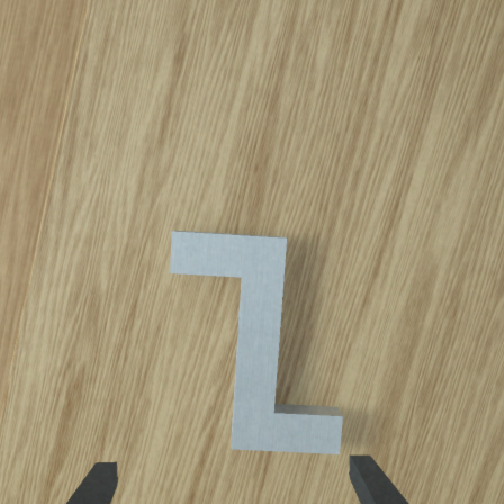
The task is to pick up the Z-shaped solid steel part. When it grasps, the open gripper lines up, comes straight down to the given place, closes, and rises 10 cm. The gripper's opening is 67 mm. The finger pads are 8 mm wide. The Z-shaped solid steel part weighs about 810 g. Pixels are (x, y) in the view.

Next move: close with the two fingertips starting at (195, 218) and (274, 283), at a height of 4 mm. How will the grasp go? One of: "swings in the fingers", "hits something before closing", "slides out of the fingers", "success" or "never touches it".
hits something before closing
